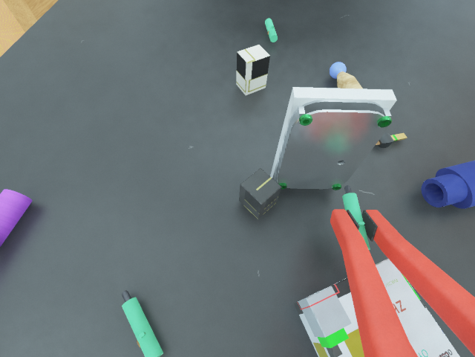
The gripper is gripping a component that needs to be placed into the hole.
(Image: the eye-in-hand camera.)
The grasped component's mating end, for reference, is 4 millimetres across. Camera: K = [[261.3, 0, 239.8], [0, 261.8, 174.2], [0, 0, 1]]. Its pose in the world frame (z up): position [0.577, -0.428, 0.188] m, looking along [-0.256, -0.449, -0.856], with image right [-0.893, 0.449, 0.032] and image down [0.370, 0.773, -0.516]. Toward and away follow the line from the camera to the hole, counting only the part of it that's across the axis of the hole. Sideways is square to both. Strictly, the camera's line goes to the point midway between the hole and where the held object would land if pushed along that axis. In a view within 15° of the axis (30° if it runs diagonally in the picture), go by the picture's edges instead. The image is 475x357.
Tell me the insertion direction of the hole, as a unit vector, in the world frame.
[-0.45, -0.89, 0.00]
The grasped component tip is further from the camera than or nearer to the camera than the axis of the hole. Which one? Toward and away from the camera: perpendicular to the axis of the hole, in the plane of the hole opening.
Further
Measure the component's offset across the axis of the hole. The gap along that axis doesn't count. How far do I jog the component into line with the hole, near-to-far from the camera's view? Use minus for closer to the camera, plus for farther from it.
-12.9 mm
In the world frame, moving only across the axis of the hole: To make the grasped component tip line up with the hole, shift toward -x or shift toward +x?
+x
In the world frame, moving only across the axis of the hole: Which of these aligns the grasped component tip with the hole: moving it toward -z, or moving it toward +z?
+z
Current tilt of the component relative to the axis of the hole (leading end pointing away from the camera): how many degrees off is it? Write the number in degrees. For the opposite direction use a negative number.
0
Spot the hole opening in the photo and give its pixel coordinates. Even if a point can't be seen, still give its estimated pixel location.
x=341, y=162
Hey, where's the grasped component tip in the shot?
x=347, y=186
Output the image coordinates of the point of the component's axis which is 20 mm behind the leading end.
x=353, y=213
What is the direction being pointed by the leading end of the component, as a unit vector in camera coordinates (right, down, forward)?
[0.00, -0.86, 0.52]
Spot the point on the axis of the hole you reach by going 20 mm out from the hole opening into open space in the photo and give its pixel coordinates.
x=347, y=189
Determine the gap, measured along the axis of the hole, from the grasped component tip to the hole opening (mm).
11.6 mm
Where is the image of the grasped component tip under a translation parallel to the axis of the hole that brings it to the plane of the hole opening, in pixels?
x=343, y=171
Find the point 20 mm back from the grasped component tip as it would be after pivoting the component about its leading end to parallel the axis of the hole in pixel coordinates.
x=353, y=213
